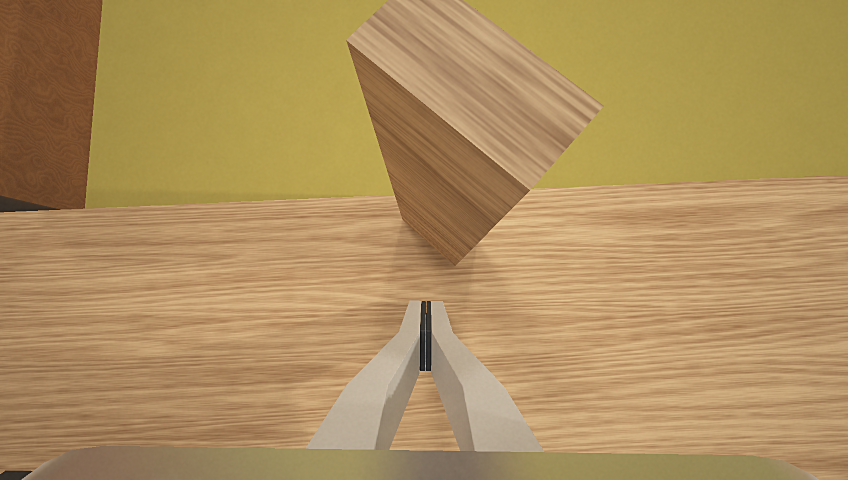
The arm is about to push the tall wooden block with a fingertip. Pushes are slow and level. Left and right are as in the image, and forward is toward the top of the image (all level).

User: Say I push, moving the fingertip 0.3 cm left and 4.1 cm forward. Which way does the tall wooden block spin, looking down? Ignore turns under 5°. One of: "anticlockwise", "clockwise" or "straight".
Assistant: clockwise

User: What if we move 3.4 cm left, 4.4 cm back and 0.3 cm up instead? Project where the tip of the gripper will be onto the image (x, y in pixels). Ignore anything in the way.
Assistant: [338, 435]
